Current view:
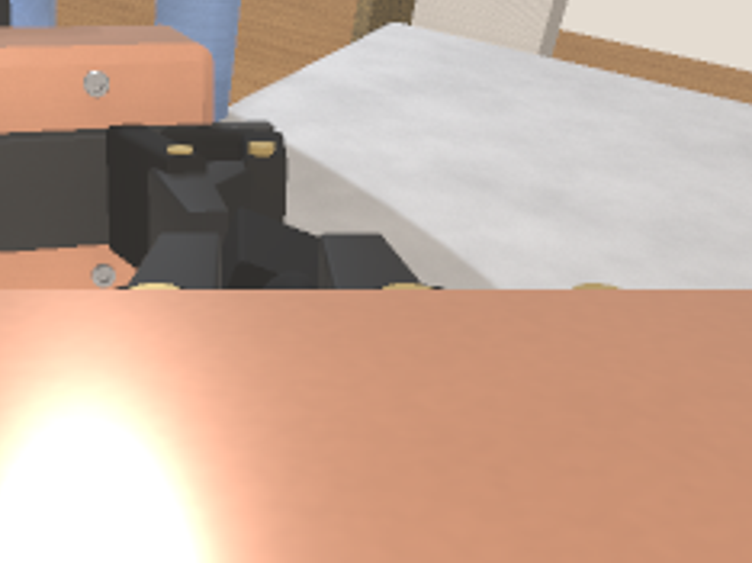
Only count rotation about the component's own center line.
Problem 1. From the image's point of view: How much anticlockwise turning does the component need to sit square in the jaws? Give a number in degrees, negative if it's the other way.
21.6
